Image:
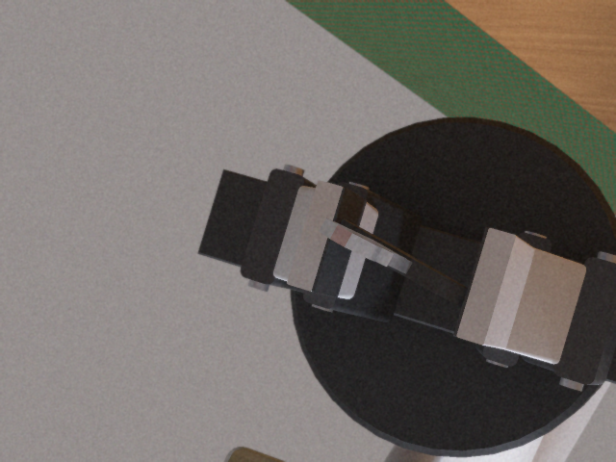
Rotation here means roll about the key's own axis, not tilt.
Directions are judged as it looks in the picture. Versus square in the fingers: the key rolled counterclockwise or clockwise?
clockwise
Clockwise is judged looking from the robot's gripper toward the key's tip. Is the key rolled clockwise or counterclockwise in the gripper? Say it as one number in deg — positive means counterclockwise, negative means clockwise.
13
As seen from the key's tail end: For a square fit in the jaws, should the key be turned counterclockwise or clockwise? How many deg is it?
clockwise, 13°
